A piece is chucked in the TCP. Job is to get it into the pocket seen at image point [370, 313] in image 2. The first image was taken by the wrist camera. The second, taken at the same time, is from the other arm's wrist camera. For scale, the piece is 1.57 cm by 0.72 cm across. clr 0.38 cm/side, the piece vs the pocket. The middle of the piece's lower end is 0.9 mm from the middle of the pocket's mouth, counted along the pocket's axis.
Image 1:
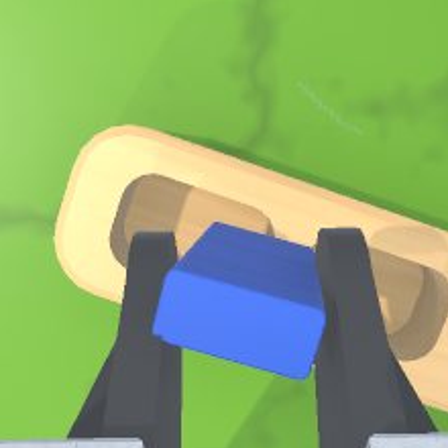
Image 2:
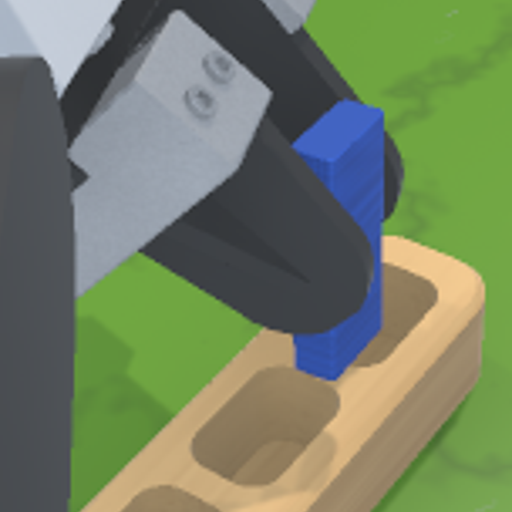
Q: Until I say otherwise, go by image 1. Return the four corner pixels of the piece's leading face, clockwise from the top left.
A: (211, 219), (316, 248), (302, 295), (199, 267)

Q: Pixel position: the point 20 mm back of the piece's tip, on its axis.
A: (249, 286)

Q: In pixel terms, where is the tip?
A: (257, 258)

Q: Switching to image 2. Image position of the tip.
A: (338, 347)

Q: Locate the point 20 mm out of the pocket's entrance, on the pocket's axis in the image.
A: (371, 213)

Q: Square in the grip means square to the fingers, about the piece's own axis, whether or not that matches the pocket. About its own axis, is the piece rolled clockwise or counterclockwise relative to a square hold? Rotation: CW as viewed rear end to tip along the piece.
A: Clockwise

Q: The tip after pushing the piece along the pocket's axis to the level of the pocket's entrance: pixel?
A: (338, 351)

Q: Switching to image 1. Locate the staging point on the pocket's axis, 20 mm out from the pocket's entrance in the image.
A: (184, 259)

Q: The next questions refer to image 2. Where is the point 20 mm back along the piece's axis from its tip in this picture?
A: (338, 237)

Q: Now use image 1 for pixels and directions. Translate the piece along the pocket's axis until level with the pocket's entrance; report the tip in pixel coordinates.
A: (257, 257)

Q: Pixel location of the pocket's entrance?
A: (191, 239)

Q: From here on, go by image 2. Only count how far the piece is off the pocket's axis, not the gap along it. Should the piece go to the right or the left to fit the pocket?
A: It should go to the right.

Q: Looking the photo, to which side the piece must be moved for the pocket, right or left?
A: Right

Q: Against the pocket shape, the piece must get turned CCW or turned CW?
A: CW

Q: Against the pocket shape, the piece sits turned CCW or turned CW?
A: CCW

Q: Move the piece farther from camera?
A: Yes

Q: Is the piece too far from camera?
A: No

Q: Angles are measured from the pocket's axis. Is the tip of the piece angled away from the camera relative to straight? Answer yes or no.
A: no

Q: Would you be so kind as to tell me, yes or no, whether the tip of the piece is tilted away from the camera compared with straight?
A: No

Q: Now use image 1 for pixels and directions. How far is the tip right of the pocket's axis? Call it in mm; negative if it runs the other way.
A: 9.6

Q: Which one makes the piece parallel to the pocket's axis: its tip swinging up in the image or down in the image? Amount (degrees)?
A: Down, 1°

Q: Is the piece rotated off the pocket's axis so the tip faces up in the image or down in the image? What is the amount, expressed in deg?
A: Up, 1°
